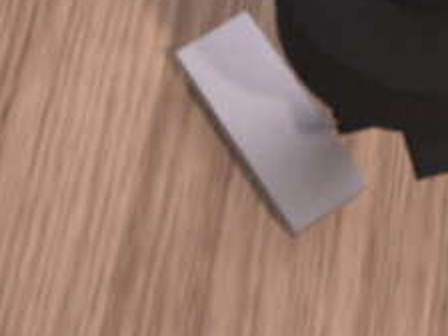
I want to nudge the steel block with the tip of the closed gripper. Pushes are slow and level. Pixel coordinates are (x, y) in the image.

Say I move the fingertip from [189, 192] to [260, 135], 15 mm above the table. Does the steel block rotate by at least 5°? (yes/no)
no
